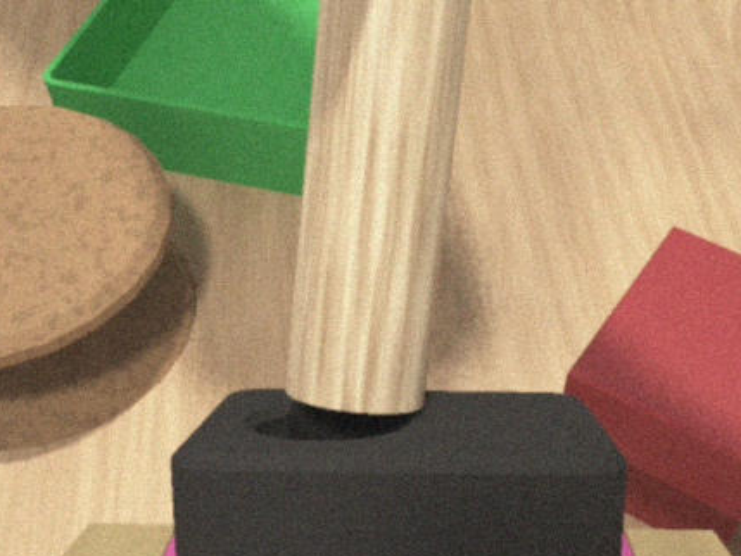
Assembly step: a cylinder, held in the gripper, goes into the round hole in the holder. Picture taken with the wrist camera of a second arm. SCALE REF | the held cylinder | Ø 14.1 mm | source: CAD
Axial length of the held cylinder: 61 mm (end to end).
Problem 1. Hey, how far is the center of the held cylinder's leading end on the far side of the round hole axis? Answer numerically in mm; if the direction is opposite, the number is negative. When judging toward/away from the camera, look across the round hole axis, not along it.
3.0

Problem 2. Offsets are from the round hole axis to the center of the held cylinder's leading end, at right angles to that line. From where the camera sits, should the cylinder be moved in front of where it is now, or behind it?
in front

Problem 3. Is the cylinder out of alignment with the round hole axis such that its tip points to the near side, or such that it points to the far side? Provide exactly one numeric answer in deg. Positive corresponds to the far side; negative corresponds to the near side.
-1

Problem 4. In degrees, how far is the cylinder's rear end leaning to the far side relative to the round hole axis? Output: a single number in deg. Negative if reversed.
1

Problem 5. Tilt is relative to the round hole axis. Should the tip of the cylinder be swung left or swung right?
It should be swung right.

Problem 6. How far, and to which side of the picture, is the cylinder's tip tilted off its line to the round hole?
6° to the left

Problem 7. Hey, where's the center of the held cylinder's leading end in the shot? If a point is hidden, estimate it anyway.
(355, 396)

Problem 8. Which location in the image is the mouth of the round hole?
(327, 418)

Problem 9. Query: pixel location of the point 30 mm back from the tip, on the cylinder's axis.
(386, 90)

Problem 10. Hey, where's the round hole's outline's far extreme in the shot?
(328, 402)

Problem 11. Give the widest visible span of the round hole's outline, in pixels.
146 px

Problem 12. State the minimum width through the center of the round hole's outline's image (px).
35 px

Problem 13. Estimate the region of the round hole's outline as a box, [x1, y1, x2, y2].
[254, 402, 400, 437]

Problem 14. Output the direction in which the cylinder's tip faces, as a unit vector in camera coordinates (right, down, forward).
[-0.11, 0.97, 0.22]

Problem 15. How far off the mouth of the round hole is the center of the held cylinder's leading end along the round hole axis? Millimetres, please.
1.5 mm

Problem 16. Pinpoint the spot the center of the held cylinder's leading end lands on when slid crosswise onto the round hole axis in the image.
(327, 403)

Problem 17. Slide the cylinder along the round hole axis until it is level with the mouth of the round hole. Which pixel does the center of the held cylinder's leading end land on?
(355, 411)

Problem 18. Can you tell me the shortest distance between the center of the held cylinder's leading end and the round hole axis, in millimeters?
4.1 mm
